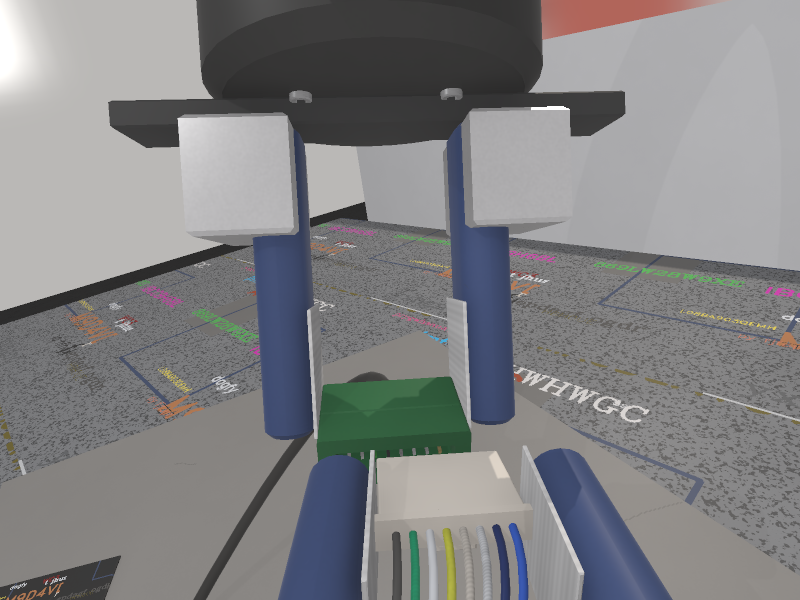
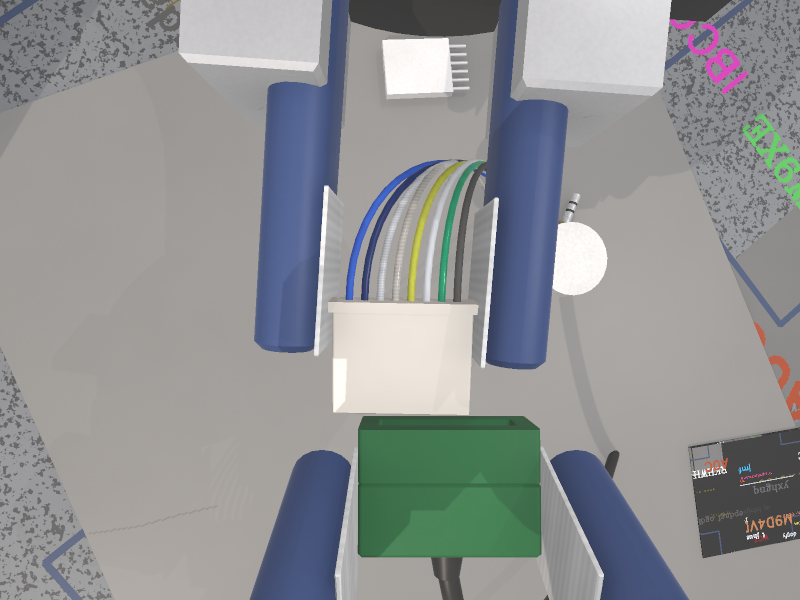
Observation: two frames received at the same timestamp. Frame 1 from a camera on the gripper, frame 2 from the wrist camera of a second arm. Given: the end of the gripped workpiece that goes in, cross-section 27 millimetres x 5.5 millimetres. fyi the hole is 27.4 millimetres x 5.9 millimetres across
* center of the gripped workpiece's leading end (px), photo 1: (437, 465)
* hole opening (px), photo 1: (395, 459)
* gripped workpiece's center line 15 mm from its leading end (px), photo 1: (448, 505)
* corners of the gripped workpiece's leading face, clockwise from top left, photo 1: (376, 457), (496, 449), (496, 472), (377, 480)
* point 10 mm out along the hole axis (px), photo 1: (399, 492)
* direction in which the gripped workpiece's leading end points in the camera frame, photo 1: [-0.06, -0.19, 0.98]
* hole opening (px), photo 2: (446, 422)
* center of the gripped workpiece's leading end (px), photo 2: (400, 409)
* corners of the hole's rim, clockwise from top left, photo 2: (379, 419), (510, 419), (517, 425), (377, 425)
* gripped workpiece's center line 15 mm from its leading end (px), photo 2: (402, 337)
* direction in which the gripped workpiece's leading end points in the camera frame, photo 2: [-0.02, 0.99, 0.16]
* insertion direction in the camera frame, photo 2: [0.00, 1.00, -0.04]
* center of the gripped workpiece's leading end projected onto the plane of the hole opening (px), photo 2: (400, 422)
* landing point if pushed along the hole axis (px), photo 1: (435, 457)

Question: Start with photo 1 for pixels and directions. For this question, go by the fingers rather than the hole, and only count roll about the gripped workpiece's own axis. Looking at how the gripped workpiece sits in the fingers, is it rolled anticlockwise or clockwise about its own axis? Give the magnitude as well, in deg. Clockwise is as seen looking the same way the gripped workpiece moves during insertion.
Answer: 0.5° anticlockwise

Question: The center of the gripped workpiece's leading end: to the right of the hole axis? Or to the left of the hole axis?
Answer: right

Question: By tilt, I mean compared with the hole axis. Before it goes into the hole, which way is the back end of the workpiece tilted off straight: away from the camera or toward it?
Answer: The back end is tilted 11.7° toward the camera.

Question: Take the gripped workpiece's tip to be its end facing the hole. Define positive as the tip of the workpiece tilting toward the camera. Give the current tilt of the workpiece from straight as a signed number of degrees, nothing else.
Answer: -11.7
